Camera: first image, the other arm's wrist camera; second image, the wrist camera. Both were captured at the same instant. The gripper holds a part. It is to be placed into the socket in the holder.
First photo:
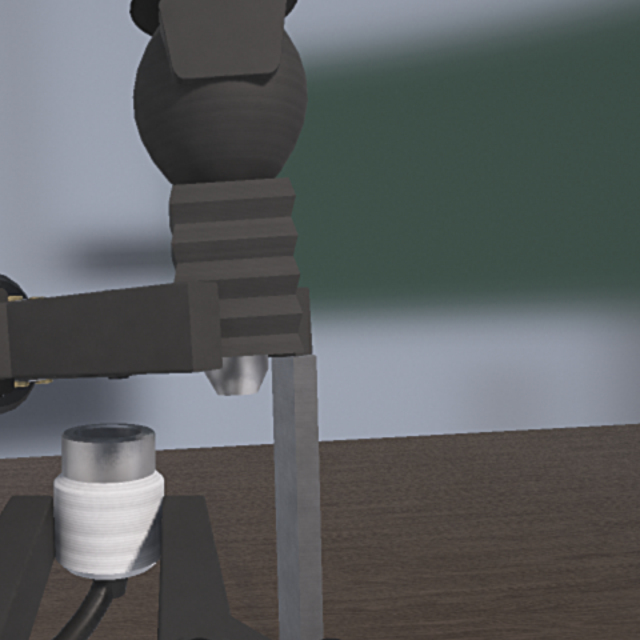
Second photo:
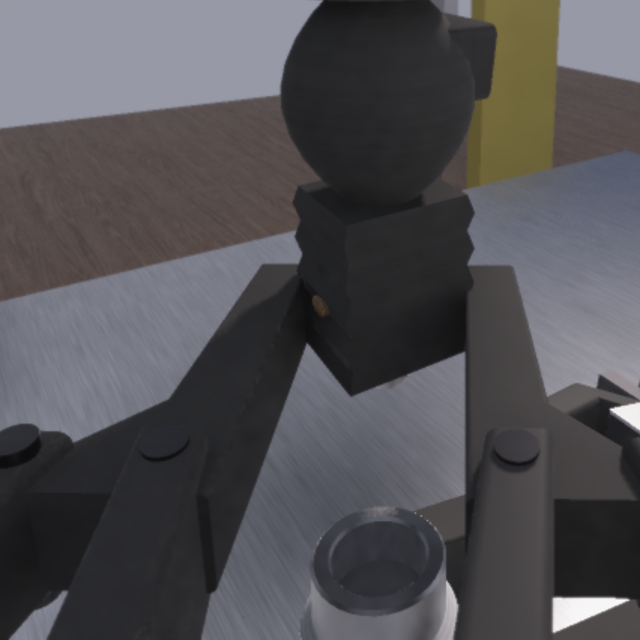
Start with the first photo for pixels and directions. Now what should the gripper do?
Tilt the part's tail end 4° right and 3° to the near side, pivoting on its leading end. Move the part 21.8 mm left and 13.2 mm to the far side. Then push it straight in.
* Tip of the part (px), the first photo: (237, 393)
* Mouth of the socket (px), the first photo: (108, 431)
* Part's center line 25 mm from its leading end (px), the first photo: (227, 235)
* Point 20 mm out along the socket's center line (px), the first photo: (107, 319)
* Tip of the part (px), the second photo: (386, 376)
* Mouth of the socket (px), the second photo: (378, 553)
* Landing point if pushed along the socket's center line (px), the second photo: (387, 425)
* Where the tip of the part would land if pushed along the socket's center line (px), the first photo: (237, 446)
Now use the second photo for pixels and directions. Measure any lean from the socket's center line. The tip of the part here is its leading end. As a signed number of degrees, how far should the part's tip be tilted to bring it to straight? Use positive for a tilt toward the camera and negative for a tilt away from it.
+4°
